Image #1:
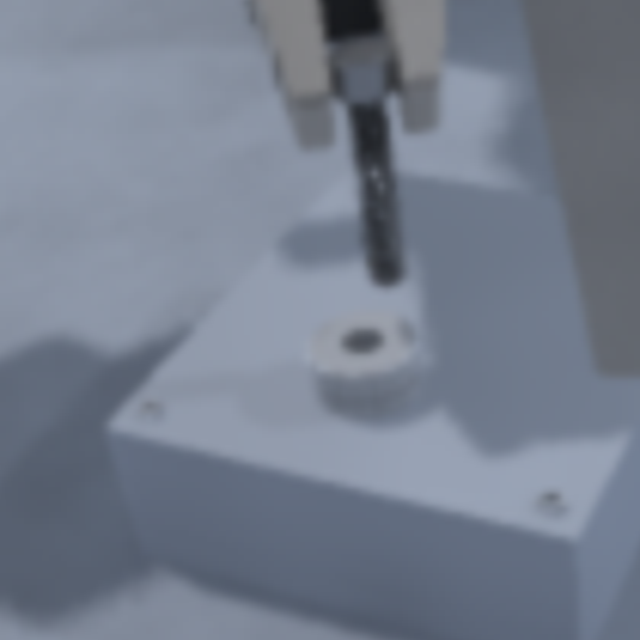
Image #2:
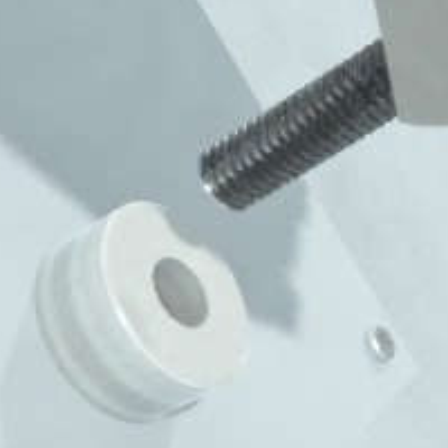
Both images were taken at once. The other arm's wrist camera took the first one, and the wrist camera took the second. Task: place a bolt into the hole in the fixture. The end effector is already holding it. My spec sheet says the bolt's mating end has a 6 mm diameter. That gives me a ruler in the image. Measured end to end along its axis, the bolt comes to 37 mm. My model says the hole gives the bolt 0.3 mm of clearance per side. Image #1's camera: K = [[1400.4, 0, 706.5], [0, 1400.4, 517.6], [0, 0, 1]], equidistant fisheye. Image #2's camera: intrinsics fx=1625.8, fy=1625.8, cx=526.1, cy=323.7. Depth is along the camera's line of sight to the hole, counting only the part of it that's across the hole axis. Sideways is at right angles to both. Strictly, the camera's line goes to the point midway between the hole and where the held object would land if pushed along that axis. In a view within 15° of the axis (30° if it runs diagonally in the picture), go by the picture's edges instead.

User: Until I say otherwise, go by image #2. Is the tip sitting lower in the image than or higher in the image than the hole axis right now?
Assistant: higher
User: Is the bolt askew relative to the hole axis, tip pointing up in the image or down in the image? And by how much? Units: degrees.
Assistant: down, 1°
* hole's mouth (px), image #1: (363, 341)
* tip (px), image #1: (388, 278)
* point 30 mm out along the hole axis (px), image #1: (341, 166)
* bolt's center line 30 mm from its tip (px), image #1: (365, 95)
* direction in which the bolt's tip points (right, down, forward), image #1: [-0.01, 0.76, 0.65]
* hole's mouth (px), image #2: (181, 292)
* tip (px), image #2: (221, 182)
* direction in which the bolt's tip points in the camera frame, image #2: [-0.79, 0.40, 0.46]
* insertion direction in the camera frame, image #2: [-0.82, 0.39, 0.42]
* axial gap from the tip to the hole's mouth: 7.8 mm
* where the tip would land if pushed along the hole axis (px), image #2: (154, 221)
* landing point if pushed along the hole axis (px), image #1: (393, 321)
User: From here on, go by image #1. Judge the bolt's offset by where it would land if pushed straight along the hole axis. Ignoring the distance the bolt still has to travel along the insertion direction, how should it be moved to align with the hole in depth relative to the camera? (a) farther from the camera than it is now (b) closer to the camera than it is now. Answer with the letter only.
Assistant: b
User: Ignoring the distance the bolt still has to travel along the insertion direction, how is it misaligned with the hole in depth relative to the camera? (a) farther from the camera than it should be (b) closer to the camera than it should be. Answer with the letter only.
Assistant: a
